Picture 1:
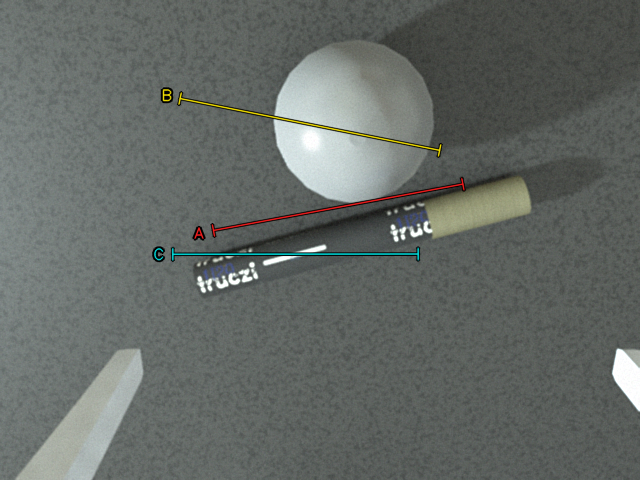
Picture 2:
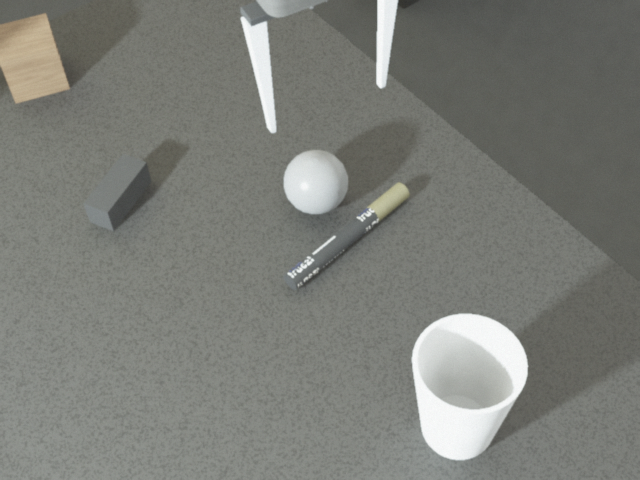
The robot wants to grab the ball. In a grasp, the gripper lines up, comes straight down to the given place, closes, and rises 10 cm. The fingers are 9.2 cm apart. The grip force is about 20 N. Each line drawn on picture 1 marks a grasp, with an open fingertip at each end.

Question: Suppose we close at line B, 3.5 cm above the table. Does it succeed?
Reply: Yes
